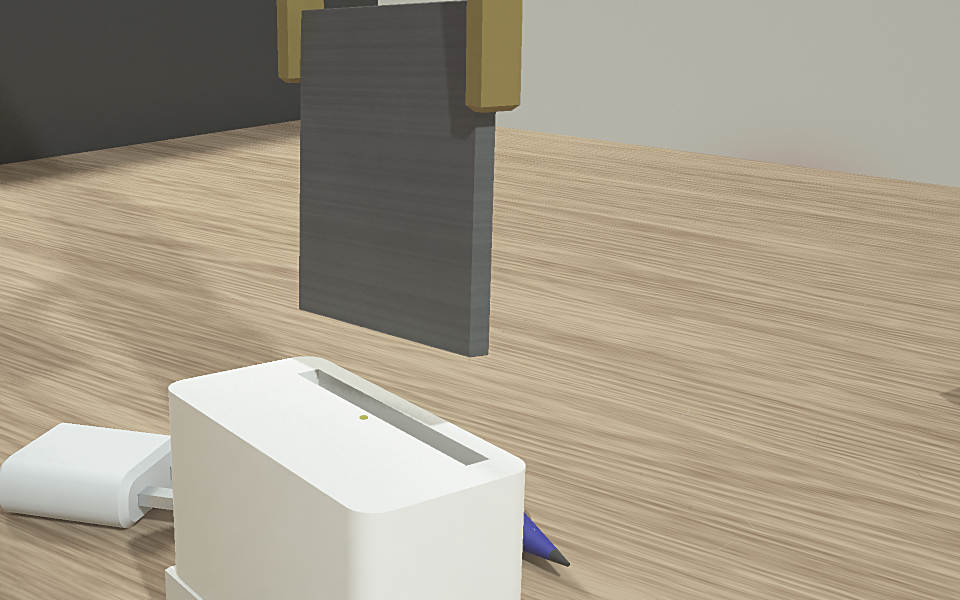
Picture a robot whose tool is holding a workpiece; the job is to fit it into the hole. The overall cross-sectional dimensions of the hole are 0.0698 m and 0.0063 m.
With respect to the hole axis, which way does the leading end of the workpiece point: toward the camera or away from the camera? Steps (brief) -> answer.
Leading end at (385, 330)
50 mm back along its center line: (389, 106)
If it were straight, that would be at (386, 109)
The difference has a component of 4.0 px away from the camera
At about 0.64 px/mm, that's 4.0 / 0.64 = 6.2 mm
Its top leans asin(6.2 / 50) = 7° that way, so its leading end points toward the camera
So: Toward
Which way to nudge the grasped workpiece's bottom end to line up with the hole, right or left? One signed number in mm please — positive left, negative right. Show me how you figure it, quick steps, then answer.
Leading end at (385, 330), hole at (385, 412)
Gap along the axis ≈ 19.8 mm
Pushed straight in, it lands at (385, 412)
Its miss has a component of 0.3 px left
Scale that way ≈ 4.37 px/mm
Offset = 0.3 / 4.37 = 0.1 mm
So: -0.1
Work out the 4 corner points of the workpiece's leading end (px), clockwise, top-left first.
(298, 309), (316, 308), (488, 355), (469, 357)
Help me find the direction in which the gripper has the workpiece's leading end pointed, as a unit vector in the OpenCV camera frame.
[-0.03, 0.99, 0.15]
